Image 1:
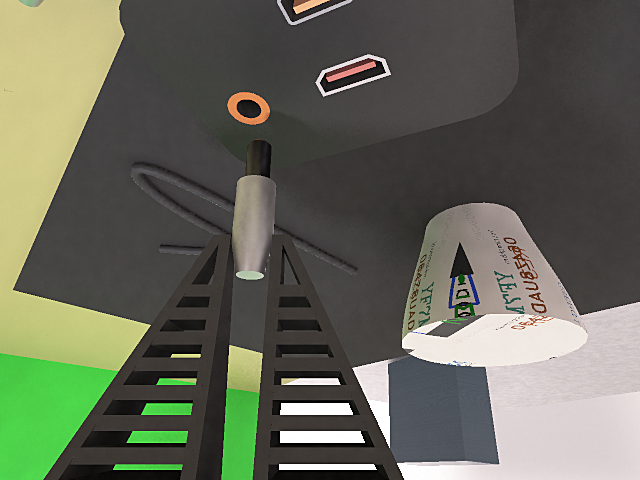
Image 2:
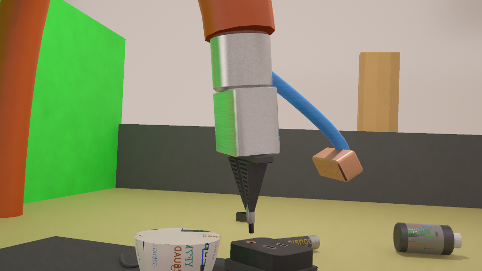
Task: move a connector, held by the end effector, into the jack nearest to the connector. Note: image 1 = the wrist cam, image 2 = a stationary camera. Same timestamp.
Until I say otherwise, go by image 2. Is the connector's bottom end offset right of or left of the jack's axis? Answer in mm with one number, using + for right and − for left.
0
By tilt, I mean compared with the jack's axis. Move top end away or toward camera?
away
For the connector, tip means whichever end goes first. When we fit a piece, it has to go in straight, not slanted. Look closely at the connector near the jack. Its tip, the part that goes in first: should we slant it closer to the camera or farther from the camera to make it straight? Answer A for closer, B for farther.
A
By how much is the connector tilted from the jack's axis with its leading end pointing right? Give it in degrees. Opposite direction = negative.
5.3
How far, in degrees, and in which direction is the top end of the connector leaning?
5.3° to the left
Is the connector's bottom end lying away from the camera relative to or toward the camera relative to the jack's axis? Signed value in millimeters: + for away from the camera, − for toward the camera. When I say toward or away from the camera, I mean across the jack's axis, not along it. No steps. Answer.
-4
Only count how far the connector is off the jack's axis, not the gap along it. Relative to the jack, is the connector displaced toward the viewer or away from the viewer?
Toward the viewer
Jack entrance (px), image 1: [248, 108]
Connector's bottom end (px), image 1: [259, 144]
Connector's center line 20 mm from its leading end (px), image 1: [253, 222]
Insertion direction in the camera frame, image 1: [0.06, -0.85, 0.53]
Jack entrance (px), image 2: [251, 242]
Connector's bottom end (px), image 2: [251, 233]
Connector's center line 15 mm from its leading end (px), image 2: [250, 218]
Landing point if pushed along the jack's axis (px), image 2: [251, 243]
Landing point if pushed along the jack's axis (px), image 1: [265, 113]
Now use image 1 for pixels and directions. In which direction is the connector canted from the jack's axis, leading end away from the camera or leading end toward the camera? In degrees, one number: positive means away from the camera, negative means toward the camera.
-5.8
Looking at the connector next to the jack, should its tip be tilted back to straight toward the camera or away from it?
Its tip should be tilted back away from the camera.
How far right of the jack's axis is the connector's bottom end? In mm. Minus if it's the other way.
4
